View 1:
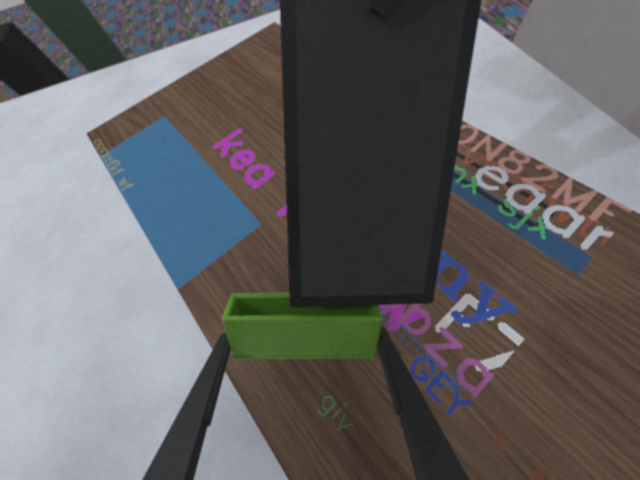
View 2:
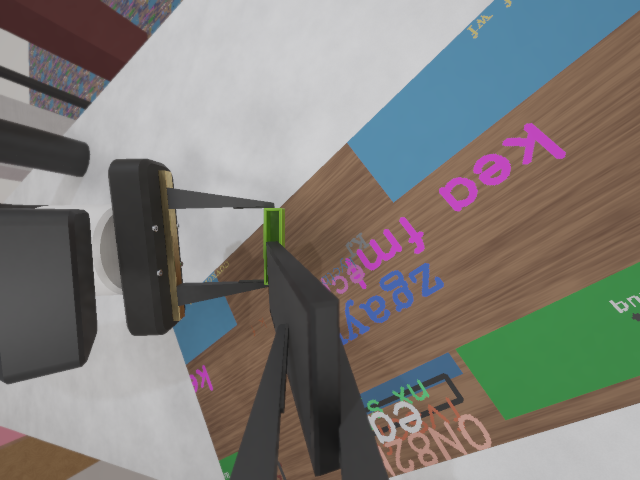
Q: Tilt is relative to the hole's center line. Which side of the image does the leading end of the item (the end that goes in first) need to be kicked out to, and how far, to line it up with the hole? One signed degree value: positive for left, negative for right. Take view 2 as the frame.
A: -14°

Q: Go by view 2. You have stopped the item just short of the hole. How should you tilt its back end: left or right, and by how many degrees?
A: Left, 14°

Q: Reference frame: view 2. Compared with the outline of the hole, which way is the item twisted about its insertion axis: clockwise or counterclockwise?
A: It's twisted counterclockwise.

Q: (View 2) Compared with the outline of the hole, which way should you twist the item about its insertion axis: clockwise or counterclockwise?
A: Twist it clockwise.

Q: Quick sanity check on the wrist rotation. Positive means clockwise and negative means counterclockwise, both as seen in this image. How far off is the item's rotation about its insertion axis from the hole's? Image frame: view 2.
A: -3°

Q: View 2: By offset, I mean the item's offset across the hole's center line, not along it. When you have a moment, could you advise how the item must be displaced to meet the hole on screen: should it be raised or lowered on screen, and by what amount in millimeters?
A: Raised, 22 mm

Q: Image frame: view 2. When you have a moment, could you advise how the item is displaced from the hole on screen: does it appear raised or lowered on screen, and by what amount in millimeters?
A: Lowered, 22 mm

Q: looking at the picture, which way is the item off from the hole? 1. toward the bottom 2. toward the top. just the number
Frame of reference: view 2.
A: 1
